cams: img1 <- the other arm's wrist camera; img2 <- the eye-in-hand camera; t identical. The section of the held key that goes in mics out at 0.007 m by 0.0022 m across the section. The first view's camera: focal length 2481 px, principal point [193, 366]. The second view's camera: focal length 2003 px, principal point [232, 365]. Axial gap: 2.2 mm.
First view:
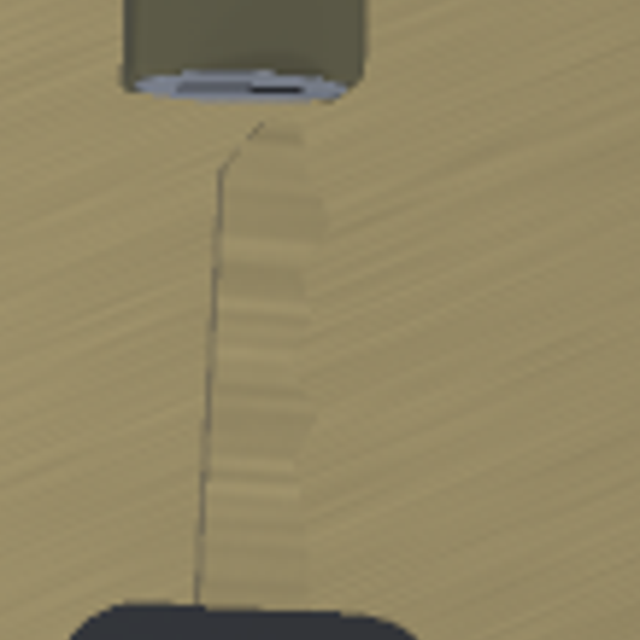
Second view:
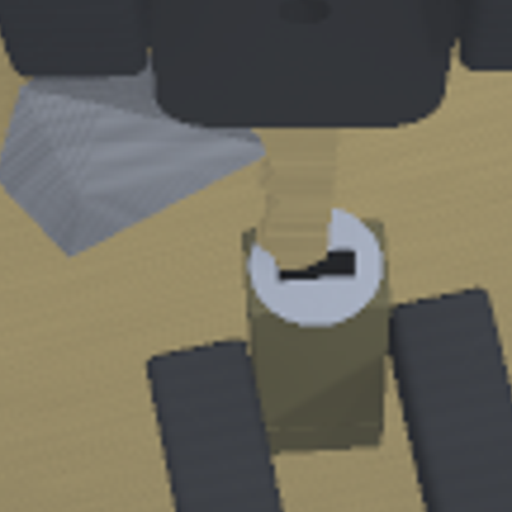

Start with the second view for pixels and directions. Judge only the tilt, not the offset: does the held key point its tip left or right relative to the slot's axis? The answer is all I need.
left
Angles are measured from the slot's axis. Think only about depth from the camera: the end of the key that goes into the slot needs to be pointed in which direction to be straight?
Toward the camera
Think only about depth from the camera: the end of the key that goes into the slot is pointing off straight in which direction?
Away from the camera
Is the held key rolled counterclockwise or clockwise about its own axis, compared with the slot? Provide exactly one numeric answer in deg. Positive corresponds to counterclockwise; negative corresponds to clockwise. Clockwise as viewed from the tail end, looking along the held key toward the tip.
-3
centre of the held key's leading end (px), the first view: [280, 124]
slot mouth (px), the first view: [240, 87]
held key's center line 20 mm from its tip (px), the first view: [262, 446]
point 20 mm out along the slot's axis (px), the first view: [232, 410]
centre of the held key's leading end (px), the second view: [290, 258]
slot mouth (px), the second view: [315, 265]
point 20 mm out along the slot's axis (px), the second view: [313, 165]
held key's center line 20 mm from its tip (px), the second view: [294, 165]
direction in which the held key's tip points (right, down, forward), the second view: [0.01, 0.36, 0.93]
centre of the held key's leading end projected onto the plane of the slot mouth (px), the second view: [290, 268]
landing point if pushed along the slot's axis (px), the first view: [280, 89]
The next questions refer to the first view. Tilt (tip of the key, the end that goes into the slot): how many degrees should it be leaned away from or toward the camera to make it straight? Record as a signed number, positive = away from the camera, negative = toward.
-3°
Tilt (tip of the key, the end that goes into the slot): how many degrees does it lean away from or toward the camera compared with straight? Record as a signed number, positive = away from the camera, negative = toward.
3°
